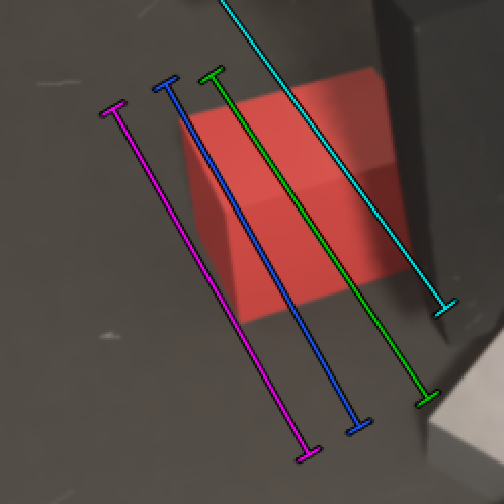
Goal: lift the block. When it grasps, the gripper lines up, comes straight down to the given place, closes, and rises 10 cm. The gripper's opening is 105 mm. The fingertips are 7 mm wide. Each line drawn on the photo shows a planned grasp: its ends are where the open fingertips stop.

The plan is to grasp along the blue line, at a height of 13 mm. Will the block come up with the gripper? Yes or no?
Yes
